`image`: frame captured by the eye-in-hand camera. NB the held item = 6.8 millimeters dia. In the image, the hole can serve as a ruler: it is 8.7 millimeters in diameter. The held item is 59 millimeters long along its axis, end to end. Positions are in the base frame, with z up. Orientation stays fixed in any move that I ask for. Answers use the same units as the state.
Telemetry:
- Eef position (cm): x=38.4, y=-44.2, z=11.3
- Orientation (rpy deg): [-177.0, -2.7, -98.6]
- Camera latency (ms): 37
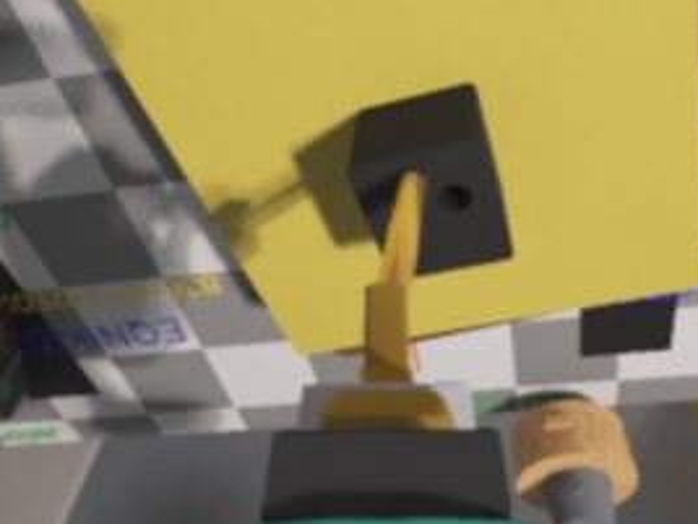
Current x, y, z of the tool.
x=38.4, y=-44.2, z=11.3
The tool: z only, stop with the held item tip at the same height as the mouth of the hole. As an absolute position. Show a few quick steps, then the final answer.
Now at x=38.4, y=-44.2, z=11.3
Move by x=0.0, y=0.0, z=-0.2
x: 38.4 + 0.0 = 38.4
y: -44.2 + 0.0 = -44.2
z: 11.3 - 0.2 = 11.1
=> x=38.4, y=-44.2, z=11.1
